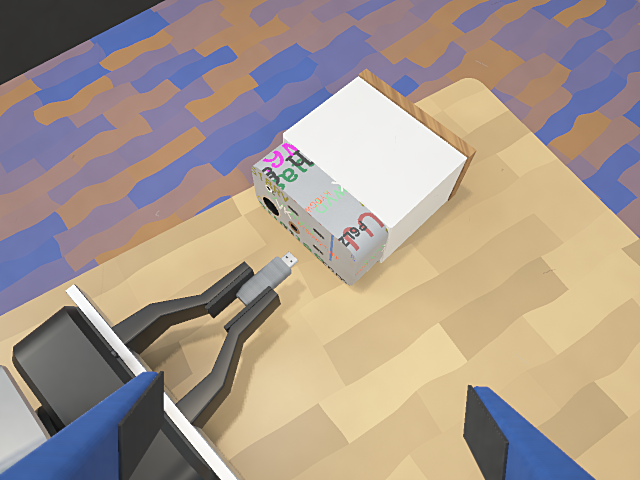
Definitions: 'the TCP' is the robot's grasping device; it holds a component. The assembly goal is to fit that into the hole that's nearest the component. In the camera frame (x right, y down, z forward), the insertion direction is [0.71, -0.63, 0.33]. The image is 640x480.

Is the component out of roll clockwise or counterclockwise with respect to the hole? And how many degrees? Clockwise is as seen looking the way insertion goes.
Unclear from this view: somewhere between 18 deg clockwise and 14 deg counterclockwise. I'd look again from closer, or from another side.
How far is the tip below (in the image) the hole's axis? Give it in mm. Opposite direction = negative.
0
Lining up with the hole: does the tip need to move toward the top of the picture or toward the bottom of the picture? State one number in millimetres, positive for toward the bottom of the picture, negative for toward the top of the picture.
0
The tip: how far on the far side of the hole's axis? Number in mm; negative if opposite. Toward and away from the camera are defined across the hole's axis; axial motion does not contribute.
-1
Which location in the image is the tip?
(293, 256)
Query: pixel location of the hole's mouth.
(318, 233)
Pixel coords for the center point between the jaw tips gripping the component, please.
(262, 282)
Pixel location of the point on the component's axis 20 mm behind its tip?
(266, 279)
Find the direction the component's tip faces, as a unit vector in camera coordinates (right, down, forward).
[0.71, -0.63, 0.33]
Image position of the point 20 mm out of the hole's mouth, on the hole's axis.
(293, 255)
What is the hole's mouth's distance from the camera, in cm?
29.3 cm
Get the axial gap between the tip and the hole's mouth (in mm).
20
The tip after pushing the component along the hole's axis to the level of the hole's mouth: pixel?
(319, 233)
